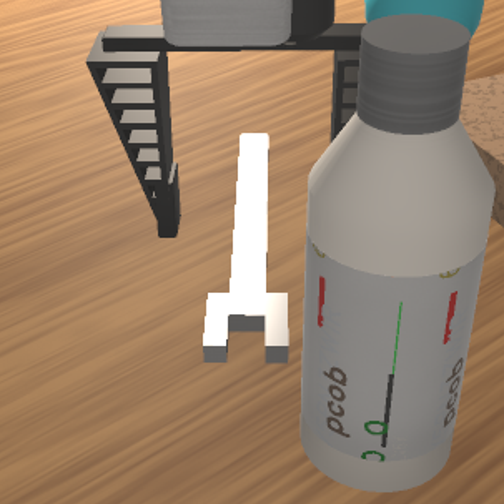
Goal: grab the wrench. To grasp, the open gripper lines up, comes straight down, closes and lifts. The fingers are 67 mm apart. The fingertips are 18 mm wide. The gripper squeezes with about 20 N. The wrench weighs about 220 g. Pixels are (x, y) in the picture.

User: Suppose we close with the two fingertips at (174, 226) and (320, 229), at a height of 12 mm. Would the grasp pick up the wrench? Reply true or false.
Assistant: false
